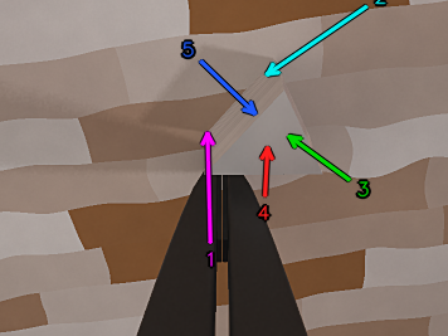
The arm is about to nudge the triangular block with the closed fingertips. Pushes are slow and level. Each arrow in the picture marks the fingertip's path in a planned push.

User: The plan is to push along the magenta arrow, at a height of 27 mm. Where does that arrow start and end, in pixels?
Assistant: From (210, 242) to (207, 133)

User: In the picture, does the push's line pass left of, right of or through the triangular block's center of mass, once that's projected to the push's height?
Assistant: Left of it

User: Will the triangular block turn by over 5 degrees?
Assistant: Yes
